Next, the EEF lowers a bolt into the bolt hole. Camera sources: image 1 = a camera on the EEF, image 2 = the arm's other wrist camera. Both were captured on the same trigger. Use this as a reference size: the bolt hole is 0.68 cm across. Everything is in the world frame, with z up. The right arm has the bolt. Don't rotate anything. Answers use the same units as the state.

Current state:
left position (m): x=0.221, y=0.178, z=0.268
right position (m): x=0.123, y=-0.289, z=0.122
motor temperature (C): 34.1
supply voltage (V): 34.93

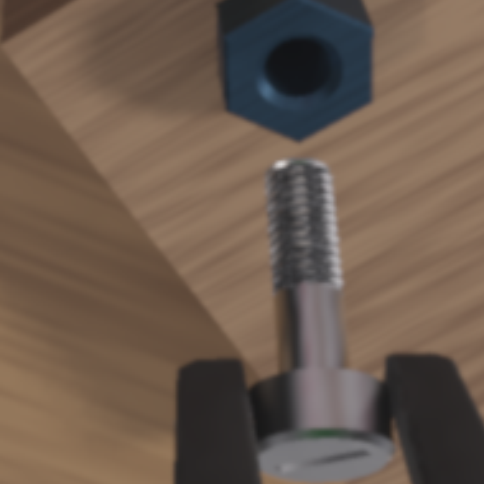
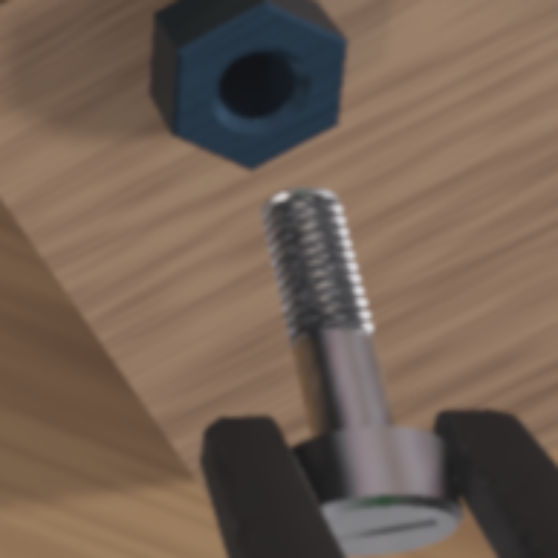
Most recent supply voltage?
34.93 V
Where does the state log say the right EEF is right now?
x=0.123, y=-0.289, z=0.122
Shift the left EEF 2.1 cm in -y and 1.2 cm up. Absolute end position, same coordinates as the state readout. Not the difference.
x=0.221, y=0.157, z=0.280
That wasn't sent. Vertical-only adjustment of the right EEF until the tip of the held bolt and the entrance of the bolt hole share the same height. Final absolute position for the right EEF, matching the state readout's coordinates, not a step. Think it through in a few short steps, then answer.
Now at x=0.123, y=-0.289, z=0.122
Move by x=0.000, y=0.000, z=-0.017
x: 0.123 + 0.000 = 0.123
y: -0.289 + 0.000 = -0.289
z: 0.122 - 0.017 = 0.105
=> x=0.123, y=-0.289, z=0.105
